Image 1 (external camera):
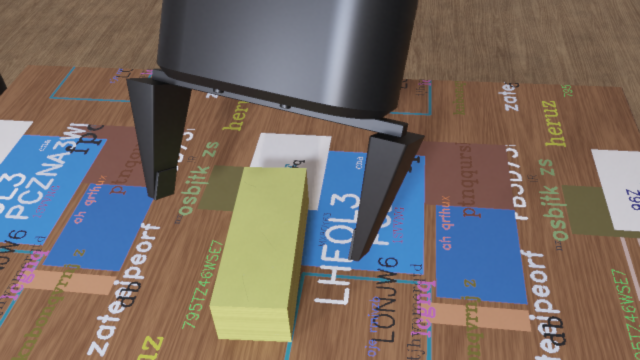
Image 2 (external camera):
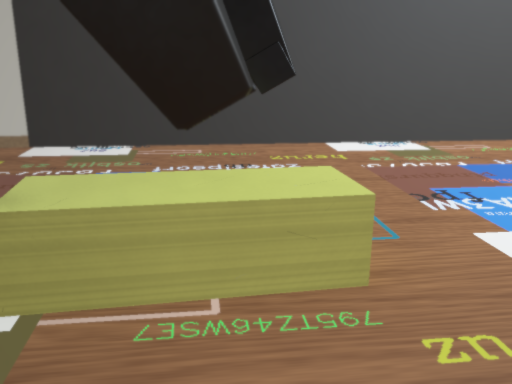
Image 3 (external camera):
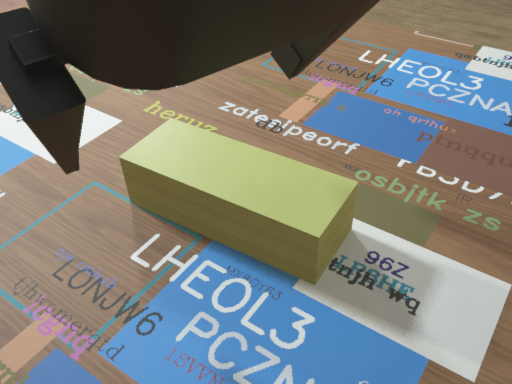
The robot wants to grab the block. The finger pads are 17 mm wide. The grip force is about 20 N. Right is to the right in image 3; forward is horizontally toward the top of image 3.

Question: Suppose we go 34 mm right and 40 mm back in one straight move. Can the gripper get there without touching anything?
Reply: Yes.
